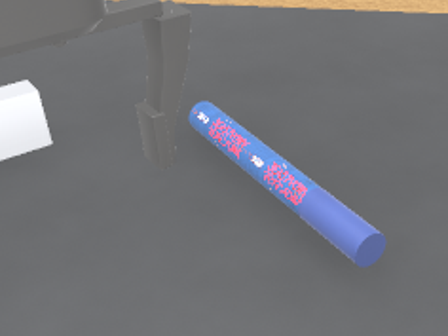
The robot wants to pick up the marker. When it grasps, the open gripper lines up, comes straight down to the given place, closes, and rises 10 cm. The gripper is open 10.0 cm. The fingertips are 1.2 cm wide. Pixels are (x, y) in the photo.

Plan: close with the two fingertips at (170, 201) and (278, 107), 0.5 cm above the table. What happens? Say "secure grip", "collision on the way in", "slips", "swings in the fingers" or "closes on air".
secure grip
